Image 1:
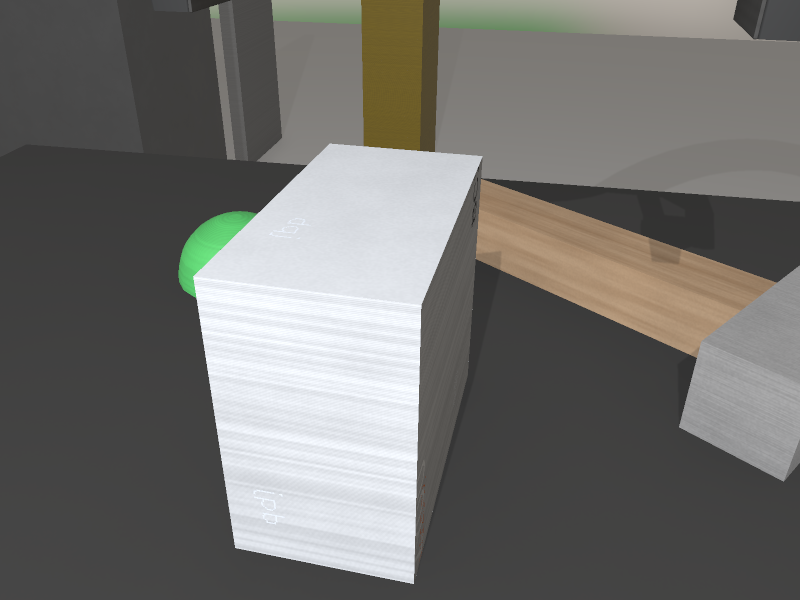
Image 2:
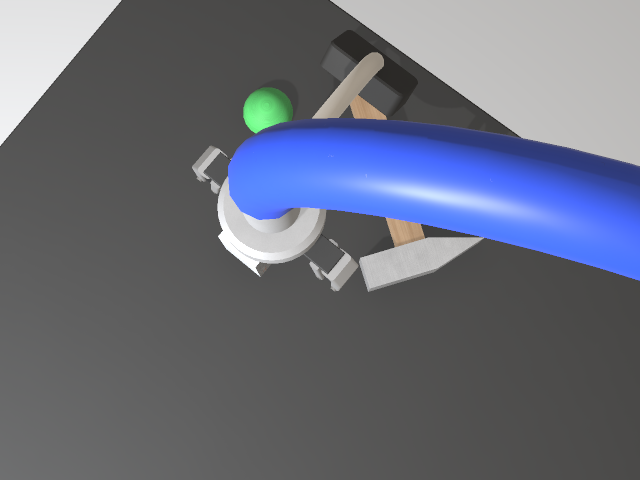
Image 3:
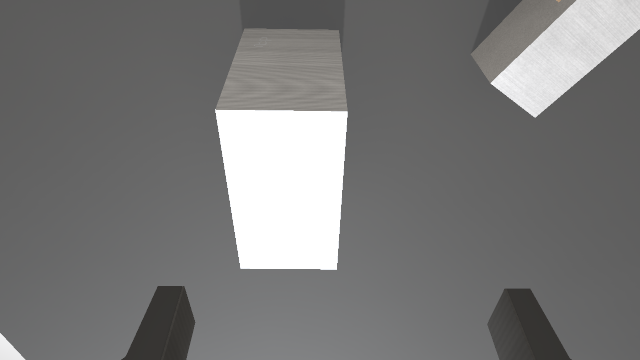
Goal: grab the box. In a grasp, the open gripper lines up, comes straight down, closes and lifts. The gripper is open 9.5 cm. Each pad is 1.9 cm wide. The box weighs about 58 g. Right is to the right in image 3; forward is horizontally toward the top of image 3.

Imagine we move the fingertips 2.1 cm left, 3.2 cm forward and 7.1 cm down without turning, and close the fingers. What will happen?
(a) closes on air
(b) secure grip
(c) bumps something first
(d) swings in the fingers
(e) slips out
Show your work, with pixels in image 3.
Open fingertips: (162, 98) and (405, 102)
Their height above the table: 4.0 cm
Way in: clear.
The fingers overlap it by 3.0 cm from their tips.
Width at the pads: 4.1 cm
Once gripped, the pads press on it head-on.
Weight: about 58 g
Center of mass: (290, 147), 2.6 cm horizontally from the middle of where it's gripped
The pads can hold that.
Answer: b

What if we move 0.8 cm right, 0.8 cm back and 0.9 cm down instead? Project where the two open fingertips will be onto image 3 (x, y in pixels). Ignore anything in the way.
(224, 295) and (504, 297)

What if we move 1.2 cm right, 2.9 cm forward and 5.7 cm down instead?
(243, 125) and (499, 128)

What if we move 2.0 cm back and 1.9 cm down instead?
(212, 292) and (465, 293)
